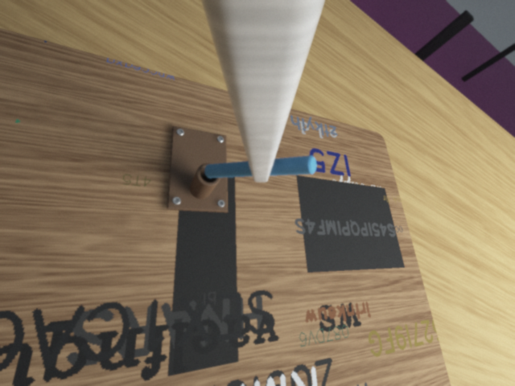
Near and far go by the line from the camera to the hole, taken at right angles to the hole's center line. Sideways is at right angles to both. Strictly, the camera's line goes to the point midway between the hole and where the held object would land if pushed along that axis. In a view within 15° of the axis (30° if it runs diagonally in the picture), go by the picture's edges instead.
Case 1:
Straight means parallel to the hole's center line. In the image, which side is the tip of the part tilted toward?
Left
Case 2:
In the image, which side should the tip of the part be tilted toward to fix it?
Right
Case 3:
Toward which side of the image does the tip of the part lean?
Left
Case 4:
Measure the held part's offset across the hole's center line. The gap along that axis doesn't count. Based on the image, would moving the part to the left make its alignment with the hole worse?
Yes
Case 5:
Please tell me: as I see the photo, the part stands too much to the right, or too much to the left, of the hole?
Too much to the left
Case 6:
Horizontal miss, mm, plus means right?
-0.9 mm
